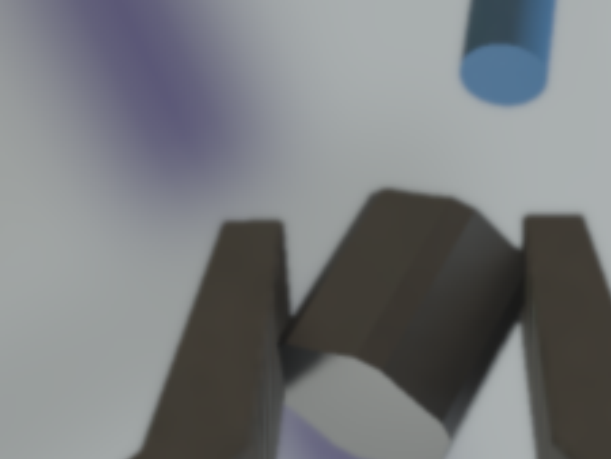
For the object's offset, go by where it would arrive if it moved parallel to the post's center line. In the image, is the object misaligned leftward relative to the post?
Yes
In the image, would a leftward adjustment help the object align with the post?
No
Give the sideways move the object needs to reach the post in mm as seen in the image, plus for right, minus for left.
+2.3 mm
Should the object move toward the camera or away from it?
toward
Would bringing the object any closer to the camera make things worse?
No
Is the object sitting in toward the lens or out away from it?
out
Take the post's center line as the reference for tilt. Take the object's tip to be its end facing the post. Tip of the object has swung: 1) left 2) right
2
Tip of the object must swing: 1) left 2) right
1
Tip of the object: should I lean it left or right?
Left.
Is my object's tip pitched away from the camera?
No.
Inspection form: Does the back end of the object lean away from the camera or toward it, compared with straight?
The back end leans 2° away from the camera.
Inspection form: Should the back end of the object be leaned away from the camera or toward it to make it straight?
The back end should be leaned 2° toward the camera.
